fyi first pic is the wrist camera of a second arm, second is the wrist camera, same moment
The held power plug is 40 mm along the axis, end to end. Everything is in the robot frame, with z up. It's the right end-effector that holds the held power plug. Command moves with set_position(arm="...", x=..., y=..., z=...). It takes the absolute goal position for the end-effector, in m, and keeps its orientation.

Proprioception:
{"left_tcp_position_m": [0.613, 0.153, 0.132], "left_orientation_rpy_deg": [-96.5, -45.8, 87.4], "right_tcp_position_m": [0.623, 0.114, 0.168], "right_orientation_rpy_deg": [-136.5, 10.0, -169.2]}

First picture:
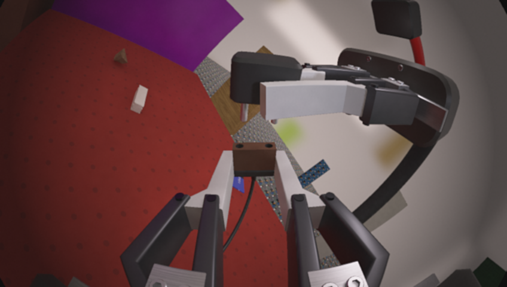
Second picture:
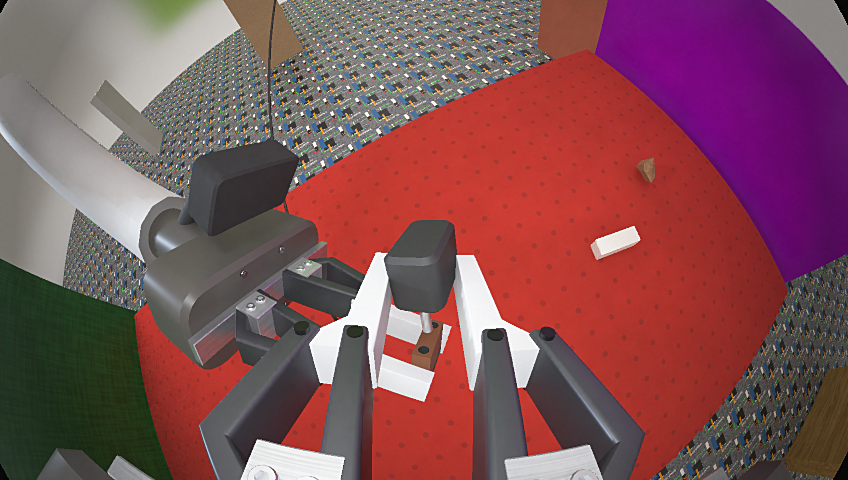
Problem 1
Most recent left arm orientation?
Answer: [-96.5, -45.8, 87.4]

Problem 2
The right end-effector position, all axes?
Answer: [0.623, 0.114, 0.168]
